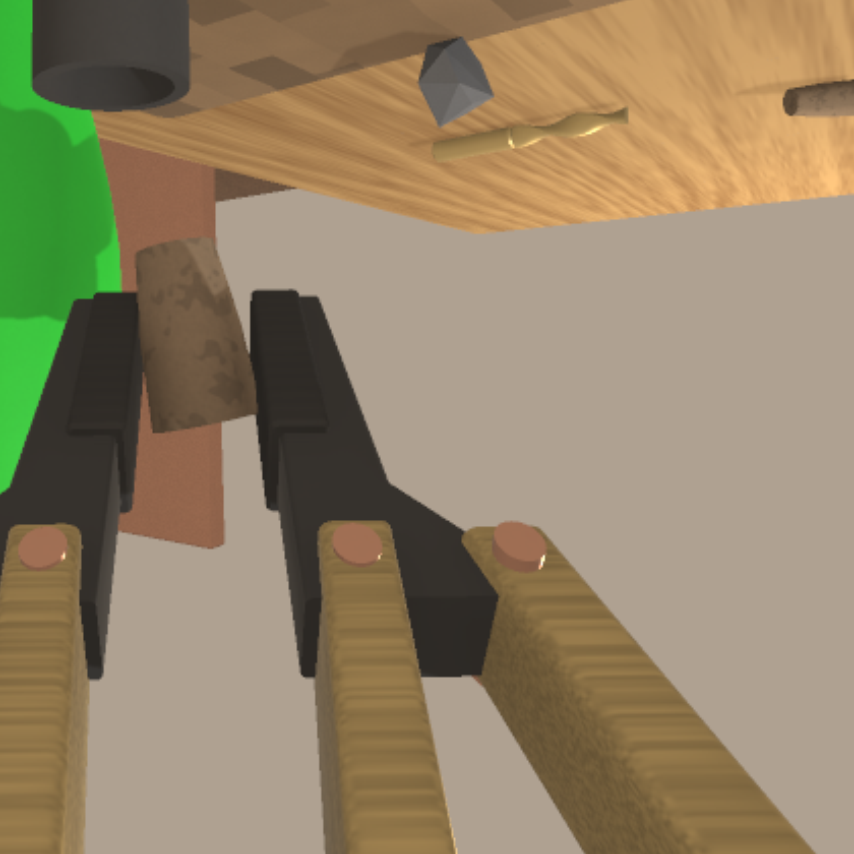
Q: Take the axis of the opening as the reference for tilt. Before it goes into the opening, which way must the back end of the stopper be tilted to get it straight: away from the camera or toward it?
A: The back end must be tilted 3° away from the camera.
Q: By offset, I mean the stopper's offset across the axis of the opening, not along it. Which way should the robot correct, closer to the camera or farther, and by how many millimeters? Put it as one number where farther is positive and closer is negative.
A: -22.4 mm
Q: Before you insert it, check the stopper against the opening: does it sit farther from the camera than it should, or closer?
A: Farther
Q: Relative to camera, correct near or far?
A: Near
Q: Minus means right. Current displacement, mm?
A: -8.2 mm
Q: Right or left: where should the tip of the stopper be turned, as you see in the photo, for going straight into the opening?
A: right
